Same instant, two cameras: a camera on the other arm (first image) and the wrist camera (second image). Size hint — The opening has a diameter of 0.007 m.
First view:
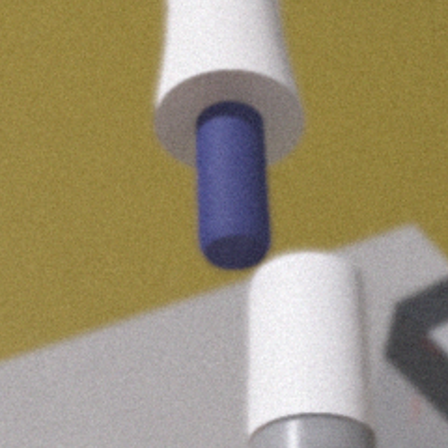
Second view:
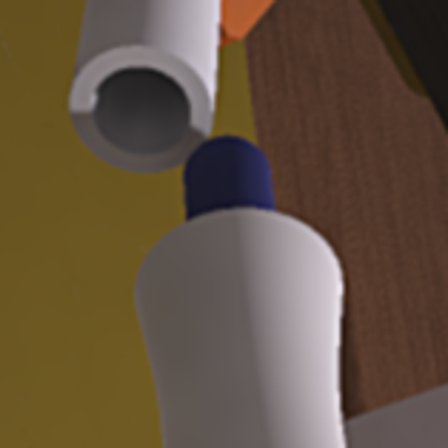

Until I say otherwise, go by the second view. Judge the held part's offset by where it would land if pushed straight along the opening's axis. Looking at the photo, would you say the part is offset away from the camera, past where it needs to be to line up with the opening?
Yes

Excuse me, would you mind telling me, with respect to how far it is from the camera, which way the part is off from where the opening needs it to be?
Too far from the camera

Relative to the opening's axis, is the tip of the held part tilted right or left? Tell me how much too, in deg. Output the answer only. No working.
left, 5 degrees

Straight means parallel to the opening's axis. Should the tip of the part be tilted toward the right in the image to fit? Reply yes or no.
yes

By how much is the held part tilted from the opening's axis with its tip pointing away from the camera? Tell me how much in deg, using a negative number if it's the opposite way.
1

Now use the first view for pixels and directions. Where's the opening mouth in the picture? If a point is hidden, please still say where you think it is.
(307, 289)

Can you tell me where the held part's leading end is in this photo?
(235, 253)

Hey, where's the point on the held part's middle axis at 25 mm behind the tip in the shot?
(225, 33)

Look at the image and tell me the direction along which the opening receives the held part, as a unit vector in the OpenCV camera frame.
[0.02, 0.88, -0.48]

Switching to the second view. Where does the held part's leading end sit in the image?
(225, 167)

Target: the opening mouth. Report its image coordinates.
(141, 111)

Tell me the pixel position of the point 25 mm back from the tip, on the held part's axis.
(250, 417)

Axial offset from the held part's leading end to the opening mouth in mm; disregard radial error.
1.5 mm

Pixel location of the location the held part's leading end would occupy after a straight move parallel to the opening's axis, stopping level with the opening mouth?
(226, 154)

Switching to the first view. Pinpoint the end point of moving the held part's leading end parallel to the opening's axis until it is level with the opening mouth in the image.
(235, 267)

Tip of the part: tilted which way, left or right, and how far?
3° to the right
